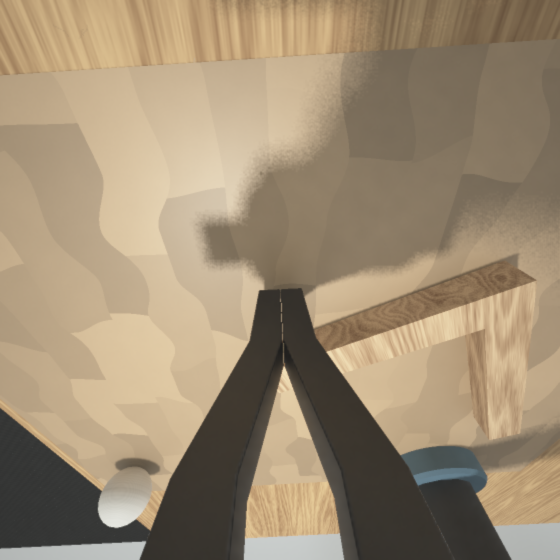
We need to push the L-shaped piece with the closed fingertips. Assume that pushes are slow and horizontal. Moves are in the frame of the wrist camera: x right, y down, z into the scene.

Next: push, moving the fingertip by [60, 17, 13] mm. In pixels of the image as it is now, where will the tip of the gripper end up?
[396, 334]

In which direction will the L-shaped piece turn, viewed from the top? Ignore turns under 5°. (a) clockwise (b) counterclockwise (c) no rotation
c
